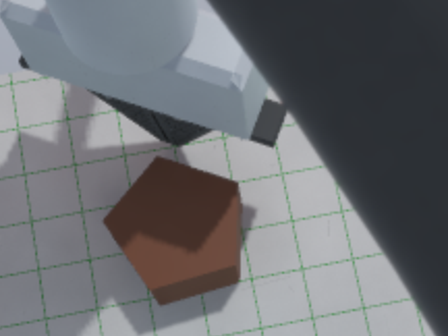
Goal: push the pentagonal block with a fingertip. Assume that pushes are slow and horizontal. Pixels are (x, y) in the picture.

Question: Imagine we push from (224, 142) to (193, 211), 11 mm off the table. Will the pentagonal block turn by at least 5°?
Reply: No.
